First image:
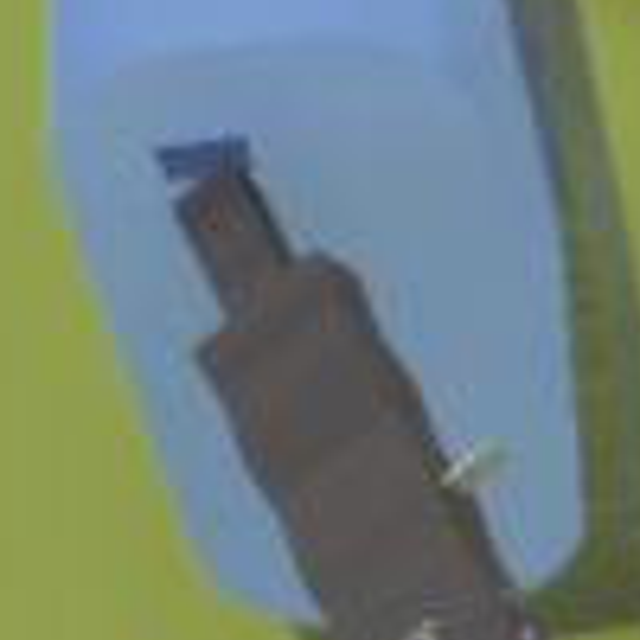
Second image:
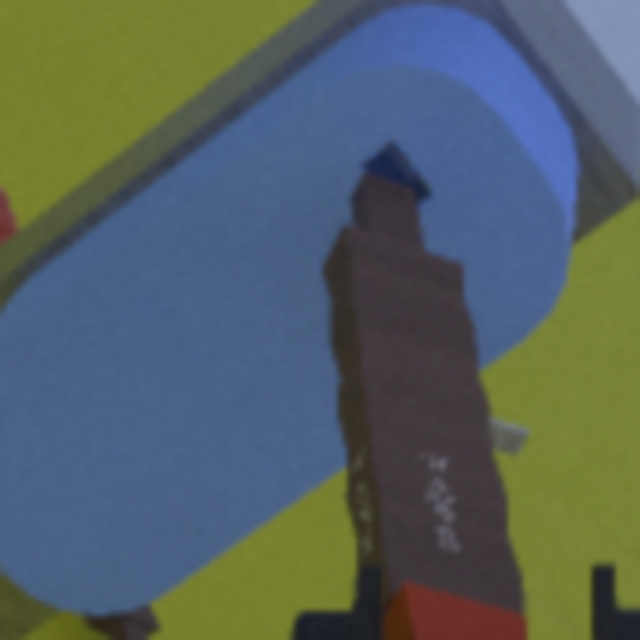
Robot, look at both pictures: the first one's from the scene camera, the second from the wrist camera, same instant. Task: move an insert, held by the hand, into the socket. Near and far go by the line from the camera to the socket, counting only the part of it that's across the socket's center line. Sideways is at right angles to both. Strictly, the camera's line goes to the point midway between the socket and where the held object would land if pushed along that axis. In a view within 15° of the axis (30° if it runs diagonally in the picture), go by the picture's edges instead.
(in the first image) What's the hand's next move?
Tilt the insert's tail end 19° left, pivoting on its tip. Twist it 28° clockwise, as seen from its tail end. Shift the insert 1 mm towards the camera. Then guide it straight in.

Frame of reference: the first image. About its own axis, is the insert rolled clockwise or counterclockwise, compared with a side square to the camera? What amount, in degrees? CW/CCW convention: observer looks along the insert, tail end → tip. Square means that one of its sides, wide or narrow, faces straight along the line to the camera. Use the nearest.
Unclear from this view: somewhere between 8° counterclockwise and 38° counterclockwise. I'd look again from closer, or from another side.

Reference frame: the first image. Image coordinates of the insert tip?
(210, 189)

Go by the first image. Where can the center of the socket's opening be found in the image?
(206, 162)

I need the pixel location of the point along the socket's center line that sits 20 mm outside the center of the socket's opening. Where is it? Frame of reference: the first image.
(213, 480)

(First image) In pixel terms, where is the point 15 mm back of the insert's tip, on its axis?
(321, 406)

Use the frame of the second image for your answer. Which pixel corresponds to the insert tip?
(382, 193)

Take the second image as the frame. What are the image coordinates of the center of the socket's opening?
(396, 180)

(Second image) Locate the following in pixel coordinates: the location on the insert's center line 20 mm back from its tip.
(408, 371)

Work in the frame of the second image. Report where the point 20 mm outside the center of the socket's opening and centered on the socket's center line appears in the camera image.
(365, 269)

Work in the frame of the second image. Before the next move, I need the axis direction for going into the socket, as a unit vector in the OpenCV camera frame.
[0.03, -0.38, 0.92]

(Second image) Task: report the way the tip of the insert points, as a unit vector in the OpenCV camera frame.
[-0.13, -0.62, 0.77]

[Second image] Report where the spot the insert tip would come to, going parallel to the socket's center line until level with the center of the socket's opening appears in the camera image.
(383, 189)

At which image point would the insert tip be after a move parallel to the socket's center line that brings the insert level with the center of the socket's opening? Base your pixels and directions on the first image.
(210, 177)

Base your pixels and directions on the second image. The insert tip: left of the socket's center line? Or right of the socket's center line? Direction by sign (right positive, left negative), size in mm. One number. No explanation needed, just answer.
-1
